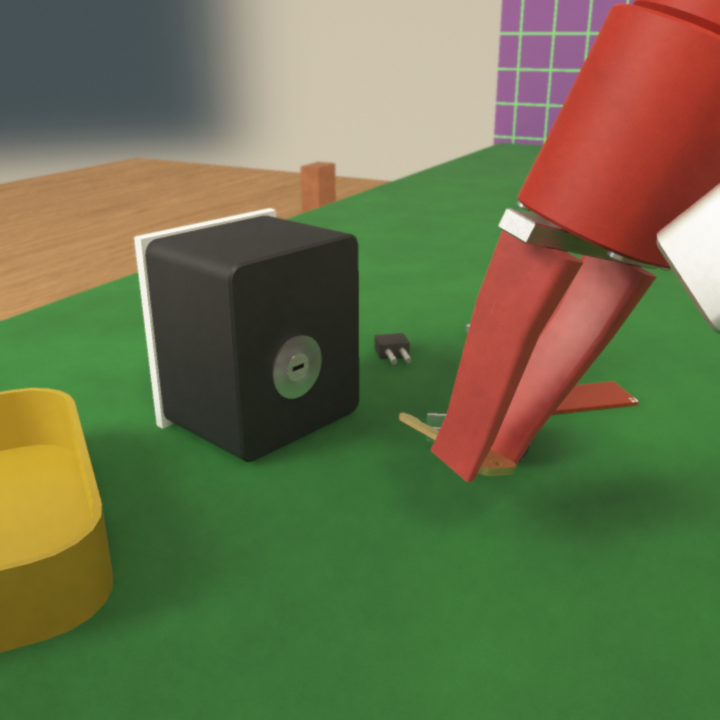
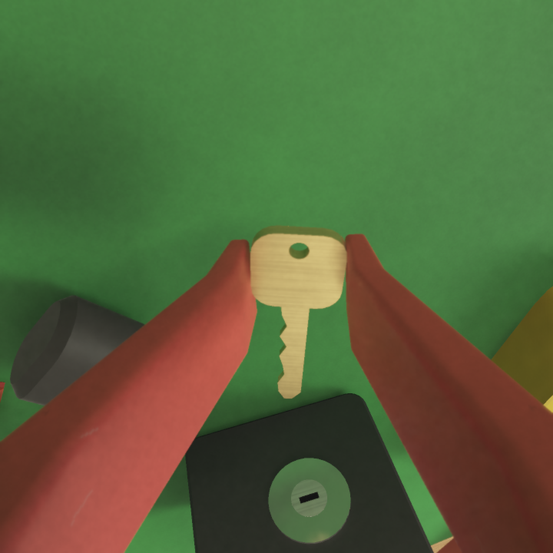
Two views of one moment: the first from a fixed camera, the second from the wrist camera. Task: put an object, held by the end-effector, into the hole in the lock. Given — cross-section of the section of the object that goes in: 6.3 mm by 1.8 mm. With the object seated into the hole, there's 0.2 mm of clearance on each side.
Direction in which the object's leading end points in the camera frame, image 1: [-0.61, -0.31, 0.73]
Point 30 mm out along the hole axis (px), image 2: [301, 455]
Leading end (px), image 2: [287, 395]
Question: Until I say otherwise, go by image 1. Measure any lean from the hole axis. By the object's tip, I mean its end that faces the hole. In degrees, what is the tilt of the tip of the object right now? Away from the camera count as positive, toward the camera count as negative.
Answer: +8°
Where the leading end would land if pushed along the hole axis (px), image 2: [306, 488]
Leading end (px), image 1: [401, 414]
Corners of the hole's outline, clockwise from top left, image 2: [298, 497], [317, 491], [319, 497], [300, 503]
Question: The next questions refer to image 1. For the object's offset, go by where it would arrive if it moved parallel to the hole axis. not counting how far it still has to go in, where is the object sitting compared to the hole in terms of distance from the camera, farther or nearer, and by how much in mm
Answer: farther, 1.8 mm
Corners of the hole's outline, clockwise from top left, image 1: [292, 367], [303, 362], [303, 367], [292, 372]
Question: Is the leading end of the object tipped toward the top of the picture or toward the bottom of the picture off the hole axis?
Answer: Up
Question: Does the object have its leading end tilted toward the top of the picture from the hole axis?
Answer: Yes
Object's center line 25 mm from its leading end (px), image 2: [292, 329]
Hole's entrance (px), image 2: [309, 497]
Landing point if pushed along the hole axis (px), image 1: [298, 373]
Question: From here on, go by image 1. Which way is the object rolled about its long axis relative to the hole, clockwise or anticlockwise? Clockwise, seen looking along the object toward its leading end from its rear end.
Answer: Clockwise
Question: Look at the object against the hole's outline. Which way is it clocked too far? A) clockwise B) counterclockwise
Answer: A
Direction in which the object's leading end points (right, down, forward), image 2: [-0.03, 0.77, 0.64]
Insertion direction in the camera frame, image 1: [-0.73, -0.26, 0.63]
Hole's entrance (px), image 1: [298, 367]
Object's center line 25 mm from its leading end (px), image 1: [446, 440]
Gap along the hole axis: 57.4 mm
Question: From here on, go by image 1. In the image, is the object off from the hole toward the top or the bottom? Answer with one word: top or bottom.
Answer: bottom
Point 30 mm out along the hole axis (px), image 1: [349, 387]
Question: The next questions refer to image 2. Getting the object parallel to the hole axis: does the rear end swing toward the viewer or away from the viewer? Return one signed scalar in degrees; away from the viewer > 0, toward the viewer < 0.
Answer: -1
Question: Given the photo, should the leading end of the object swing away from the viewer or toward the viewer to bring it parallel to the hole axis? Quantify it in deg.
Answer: 1° away
